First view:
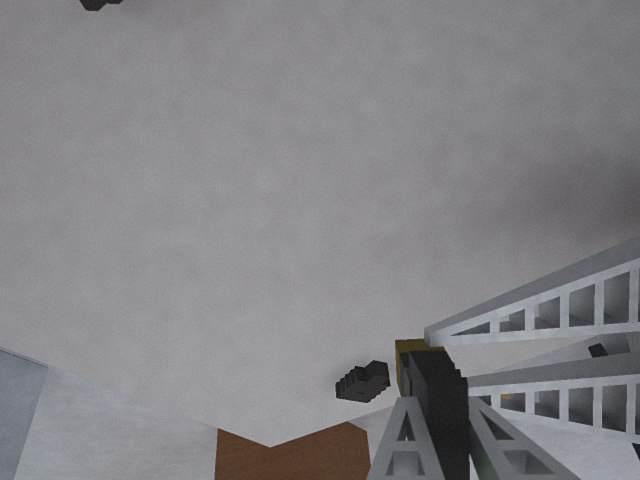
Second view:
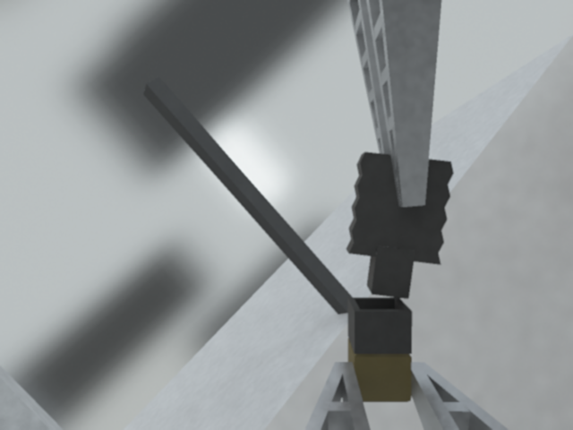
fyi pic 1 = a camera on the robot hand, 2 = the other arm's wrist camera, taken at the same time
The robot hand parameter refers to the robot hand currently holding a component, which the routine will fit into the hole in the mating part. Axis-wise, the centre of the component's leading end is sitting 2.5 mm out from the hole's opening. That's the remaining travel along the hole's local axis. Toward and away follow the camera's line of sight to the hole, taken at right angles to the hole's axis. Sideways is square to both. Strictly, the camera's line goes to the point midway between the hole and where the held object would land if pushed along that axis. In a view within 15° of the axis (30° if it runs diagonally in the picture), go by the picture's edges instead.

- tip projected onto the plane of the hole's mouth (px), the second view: (386,301)
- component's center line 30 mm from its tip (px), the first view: (442,424)
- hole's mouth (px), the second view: (378,303)
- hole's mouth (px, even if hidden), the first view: (429,389)
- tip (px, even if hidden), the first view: (421,384)
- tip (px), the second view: (386,292)
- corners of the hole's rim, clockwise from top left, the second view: (354,298), (394,298), (404,309), (360,309)
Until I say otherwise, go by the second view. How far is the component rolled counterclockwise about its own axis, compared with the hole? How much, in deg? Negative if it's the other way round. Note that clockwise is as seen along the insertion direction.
-2
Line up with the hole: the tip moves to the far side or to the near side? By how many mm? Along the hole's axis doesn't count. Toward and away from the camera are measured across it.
near side, 3.2 mm
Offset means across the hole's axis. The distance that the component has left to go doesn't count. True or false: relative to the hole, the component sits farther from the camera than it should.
True
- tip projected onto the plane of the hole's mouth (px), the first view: (420,380)
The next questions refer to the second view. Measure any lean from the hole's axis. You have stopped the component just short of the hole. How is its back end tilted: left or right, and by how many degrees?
Right, 7°
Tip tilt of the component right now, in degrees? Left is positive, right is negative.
+7°
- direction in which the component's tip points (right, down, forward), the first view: [0.04, -0.02, 1.00]
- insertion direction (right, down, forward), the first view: [0.04, -0.14, 0.99]
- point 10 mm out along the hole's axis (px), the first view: (436,405)
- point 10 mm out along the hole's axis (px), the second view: (378,267)
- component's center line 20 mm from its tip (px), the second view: (396,220)
